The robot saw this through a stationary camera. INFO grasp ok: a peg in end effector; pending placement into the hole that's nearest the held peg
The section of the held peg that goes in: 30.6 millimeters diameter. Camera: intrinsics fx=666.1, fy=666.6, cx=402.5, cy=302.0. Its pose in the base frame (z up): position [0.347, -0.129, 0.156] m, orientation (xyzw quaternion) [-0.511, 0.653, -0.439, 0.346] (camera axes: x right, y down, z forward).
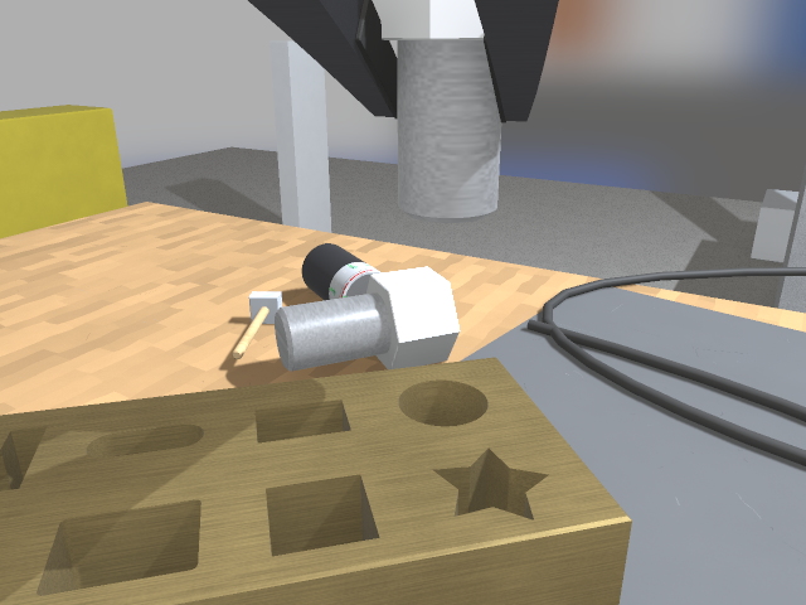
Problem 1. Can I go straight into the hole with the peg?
Yes. It's lined up and straight, so push it straight in.
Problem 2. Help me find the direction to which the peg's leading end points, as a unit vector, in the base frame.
[0.00, 0.00, -1.00]
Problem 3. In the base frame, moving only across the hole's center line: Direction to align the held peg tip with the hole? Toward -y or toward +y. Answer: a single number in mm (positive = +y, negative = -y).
0
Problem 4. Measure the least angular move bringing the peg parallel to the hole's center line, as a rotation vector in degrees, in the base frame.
[0, 0, 0]
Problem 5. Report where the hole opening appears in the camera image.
(443,401)
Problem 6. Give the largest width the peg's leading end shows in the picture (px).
86
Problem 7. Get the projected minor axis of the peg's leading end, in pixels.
21
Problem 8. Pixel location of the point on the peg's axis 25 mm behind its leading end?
(449,129)
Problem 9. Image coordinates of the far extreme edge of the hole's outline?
(443,380)
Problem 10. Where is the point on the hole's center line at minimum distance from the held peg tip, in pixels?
(447,211)
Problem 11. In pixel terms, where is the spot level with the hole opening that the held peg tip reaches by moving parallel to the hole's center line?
(443,401)
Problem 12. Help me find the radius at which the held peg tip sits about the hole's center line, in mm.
0
